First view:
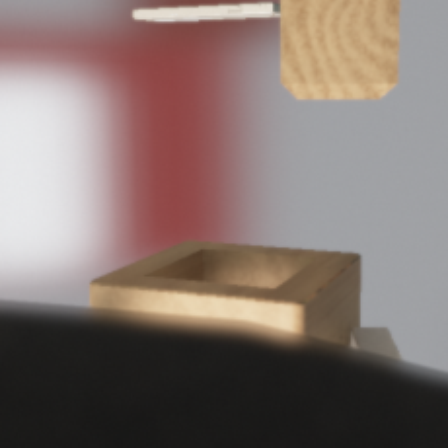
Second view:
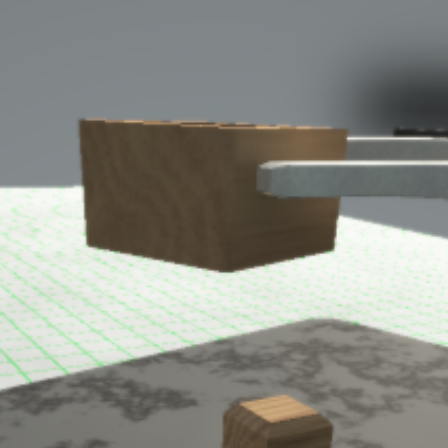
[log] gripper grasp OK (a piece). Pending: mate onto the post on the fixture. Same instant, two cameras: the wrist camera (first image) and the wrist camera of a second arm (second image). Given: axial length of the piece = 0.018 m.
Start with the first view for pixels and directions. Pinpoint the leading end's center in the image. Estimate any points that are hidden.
(235, 266)

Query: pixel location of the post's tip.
(335, 97)

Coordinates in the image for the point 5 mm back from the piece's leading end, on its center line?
(235, 298)

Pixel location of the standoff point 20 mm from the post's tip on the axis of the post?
(333, 242)

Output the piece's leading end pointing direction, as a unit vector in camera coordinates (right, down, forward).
[0.00, -0.99, -0.17]

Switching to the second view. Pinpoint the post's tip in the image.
(278, 408)

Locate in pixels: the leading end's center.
(212, 248)

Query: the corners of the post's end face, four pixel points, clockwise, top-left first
(238, 403), (285, 394), (319, 412), (271, 422)

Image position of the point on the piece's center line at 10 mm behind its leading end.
(214, 182)

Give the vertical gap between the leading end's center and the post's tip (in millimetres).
25.1

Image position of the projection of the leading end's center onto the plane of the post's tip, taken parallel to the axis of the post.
(208, 389)

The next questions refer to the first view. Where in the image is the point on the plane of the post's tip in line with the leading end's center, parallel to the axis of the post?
(233, 96)

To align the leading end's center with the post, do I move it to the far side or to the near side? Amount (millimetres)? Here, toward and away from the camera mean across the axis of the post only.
6.5 mm to the near side

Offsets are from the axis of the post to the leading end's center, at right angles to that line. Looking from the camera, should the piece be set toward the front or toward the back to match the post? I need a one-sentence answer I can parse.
It should be set toward the front.

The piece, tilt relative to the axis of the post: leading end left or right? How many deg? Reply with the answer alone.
0 deg

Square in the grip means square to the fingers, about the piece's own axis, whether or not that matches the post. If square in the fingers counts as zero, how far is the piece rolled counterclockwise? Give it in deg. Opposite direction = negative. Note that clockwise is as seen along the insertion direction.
20

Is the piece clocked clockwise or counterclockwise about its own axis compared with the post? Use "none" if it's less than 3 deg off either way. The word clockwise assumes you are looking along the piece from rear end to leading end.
counterclockwise
